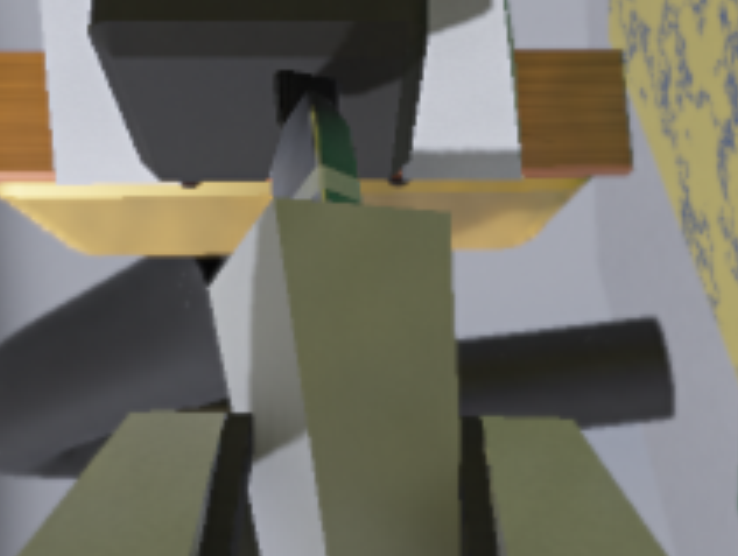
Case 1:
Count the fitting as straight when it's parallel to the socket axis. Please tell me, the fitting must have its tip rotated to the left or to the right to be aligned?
To the right.
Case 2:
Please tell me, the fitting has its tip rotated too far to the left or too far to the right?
Too far to the left.
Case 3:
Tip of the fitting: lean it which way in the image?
Right
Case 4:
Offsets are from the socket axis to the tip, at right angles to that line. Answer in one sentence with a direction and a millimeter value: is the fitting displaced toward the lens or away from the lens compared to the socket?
It is displaced 1.9 mm toward the lens.
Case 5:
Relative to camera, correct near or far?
Far
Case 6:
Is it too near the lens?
Yes
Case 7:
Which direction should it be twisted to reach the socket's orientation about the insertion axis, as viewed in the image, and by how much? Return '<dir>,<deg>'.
counterclockwise,23
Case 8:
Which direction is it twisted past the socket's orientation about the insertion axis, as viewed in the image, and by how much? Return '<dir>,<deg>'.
clockwise,23
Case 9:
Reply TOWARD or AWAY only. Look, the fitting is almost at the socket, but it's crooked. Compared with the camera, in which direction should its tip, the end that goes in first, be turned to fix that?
TOWARD
